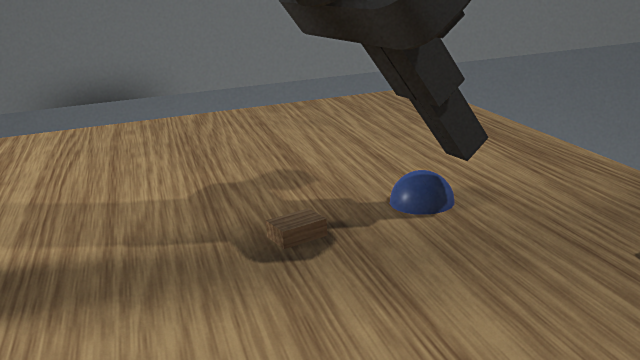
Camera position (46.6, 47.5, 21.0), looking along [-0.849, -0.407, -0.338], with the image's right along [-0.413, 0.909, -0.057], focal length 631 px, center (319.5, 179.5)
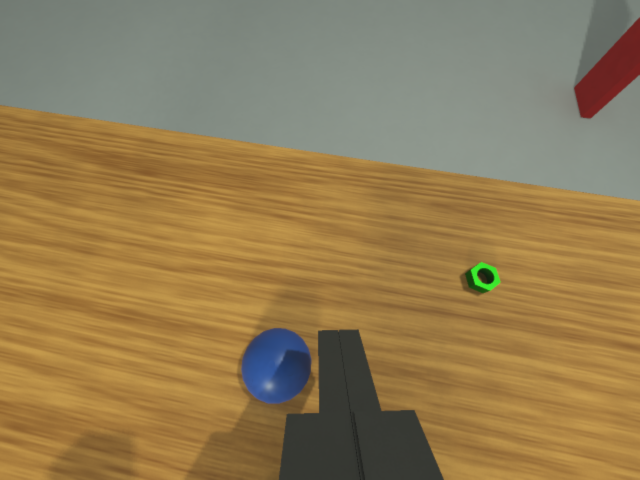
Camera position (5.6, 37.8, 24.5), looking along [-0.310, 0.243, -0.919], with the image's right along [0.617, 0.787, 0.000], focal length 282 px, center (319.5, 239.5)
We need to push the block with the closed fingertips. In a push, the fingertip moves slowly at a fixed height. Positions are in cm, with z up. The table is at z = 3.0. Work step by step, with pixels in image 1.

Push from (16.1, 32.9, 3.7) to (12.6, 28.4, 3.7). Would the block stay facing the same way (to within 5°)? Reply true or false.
Center of mass: (296, 227)
Path: (326, 260) to (285, 228)
Looking along the push, its line passes 0.7 cm left of the center of mass.
Pushing on the left turns it clockwise.
Answer: false
